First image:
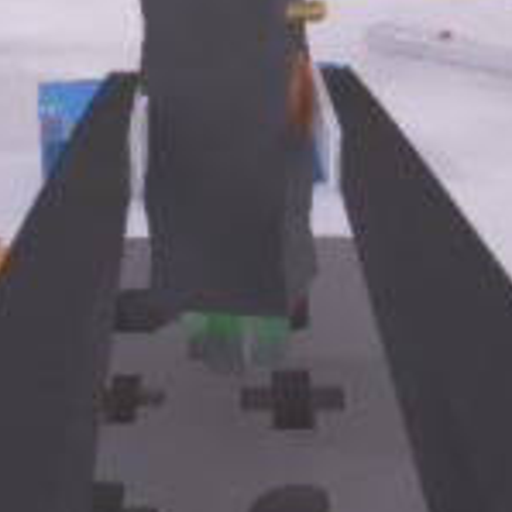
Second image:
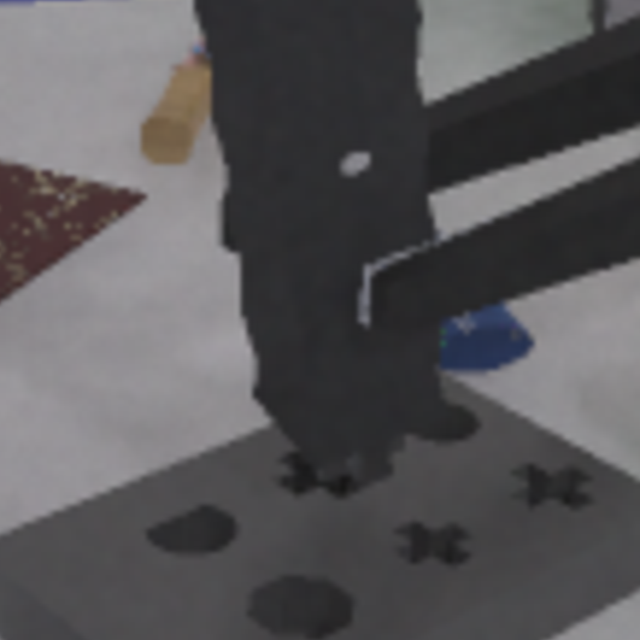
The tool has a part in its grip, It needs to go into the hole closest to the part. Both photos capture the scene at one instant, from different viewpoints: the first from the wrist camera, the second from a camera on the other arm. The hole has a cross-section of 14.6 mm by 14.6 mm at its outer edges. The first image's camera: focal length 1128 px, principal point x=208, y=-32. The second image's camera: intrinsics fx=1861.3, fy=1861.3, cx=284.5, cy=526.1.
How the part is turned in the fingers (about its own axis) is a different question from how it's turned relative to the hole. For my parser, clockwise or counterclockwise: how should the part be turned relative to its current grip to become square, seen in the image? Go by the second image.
counterclockwise
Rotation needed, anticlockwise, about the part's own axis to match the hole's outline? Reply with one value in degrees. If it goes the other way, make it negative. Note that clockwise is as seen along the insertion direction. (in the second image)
14
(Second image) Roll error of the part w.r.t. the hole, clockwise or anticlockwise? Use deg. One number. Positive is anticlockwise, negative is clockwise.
-14
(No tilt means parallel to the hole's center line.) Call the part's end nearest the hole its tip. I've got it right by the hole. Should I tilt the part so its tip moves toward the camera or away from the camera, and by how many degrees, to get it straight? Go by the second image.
Tip toward the camera, 9°
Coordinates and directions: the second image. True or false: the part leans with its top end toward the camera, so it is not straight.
True
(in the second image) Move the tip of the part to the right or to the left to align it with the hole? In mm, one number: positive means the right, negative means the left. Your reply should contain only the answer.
-4.9
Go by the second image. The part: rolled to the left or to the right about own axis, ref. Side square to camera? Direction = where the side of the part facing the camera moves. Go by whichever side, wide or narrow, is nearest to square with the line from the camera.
Right
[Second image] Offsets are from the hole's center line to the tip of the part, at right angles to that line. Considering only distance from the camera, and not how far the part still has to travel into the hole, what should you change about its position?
Move it farther from the camera
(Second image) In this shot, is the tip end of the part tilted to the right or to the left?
It's tilted to the right.
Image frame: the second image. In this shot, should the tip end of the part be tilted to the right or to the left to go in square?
It should be tilted to the left.
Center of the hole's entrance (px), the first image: x=292, y=398
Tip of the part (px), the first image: x=239, y=357
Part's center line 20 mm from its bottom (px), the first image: x=233, y=216
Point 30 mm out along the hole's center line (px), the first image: x=291, y=200
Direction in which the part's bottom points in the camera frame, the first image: [0.04, 1.00, 0.02]
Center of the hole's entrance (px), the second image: x=321, y=472
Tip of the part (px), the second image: x=355, y=458
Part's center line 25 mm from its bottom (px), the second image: x=340, y=318
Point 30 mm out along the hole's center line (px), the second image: x=329, y=292
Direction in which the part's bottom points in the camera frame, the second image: [0.11, 0.74, 0.66]
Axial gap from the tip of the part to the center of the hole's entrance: 6.2 mm
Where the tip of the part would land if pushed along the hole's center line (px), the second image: x=353, y=494
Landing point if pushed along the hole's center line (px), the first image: x=239, y=397
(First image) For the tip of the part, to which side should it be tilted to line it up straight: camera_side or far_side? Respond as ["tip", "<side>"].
["tip", "far_side"]
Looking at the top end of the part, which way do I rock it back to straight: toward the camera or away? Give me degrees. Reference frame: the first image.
Toward the camera, 11°
